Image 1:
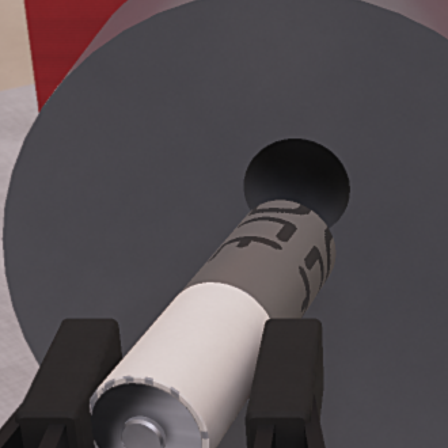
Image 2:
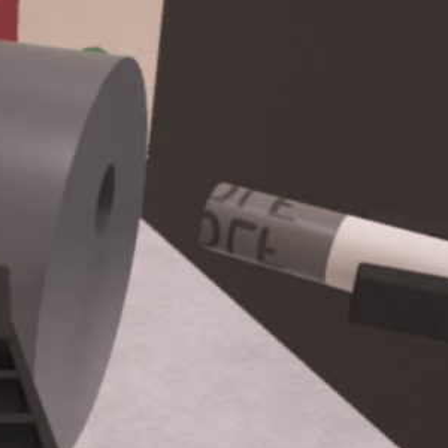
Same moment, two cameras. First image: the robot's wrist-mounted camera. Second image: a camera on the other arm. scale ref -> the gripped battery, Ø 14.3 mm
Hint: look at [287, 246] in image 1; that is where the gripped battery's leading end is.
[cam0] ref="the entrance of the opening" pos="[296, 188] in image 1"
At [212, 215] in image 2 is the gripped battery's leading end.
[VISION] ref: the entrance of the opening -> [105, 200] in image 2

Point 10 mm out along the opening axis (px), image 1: [291, 213]
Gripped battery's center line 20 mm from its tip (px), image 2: [305, 241]
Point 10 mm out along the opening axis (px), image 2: [150, 208]
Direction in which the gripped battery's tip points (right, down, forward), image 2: [-0.83, -0.28, 0.48]
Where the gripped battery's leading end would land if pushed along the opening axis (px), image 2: [106, 196]
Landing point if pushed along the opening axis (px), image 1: [299, 184]

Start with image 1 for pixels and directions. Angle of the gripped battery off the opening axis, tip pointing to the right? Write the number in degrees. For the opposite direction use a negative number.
13

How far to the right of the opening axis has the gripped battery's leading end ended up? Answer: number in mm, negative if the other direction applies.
0.3

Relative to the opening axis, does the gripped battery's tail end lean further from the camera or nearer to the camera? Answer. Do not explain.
Further

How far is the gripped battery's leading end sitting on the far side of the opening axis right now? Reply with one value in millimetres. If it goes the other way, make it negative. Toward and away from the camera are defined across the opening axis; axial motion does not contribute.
-0.8

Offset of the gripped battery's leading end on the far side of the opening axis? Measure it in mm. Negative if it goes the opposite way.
-0.8
